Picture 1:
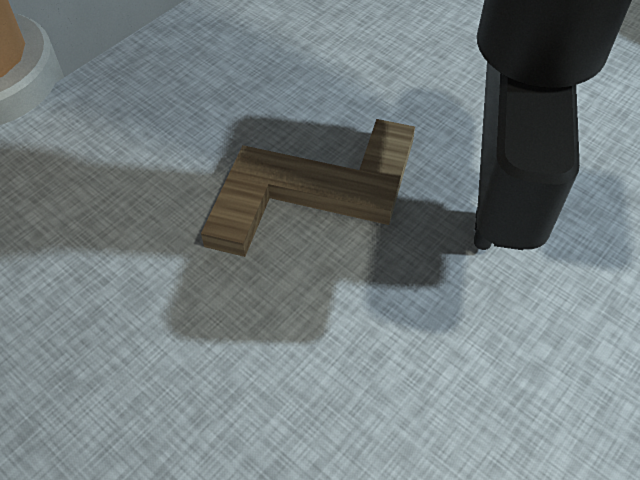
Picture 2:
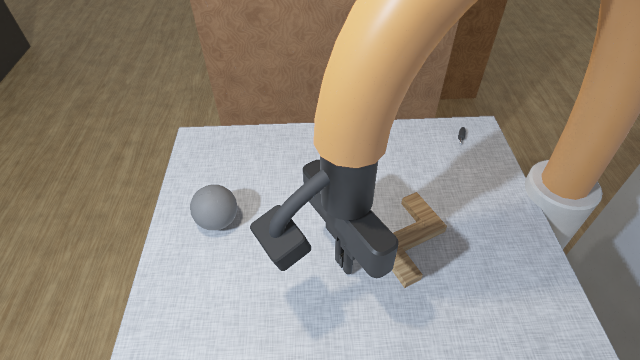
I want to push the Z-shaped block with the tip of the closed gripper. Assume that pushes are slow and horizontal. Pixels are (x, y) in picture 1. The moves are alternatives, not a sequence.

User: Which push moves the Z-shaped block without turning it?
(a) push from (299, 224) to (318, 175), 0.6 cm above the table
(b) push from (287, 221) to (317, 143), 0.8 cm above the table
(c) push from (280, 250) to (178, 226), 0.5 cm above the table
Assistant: (a)

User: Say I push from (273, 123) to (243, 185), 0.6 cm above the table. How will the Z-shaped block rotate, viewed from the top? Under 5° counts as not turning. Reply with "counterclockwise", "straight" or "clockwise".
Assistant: counterclockwise

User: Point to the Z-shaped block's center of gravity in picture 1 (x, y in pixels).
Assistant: (314, 184)
